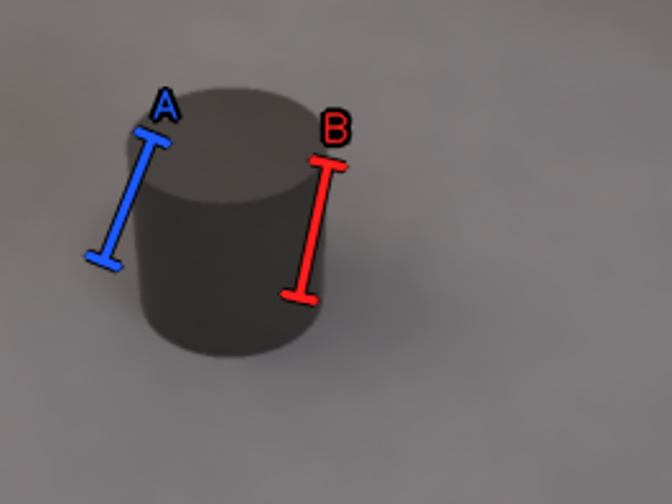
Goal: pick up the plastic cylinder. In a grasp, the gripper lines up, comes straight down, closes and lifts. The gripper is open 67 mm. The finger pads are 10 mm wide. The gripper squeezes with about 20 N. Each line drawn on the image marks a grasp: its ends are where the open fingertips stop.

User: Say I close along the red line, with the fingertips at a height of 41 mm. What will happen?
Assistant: It slips out as the fingers close.
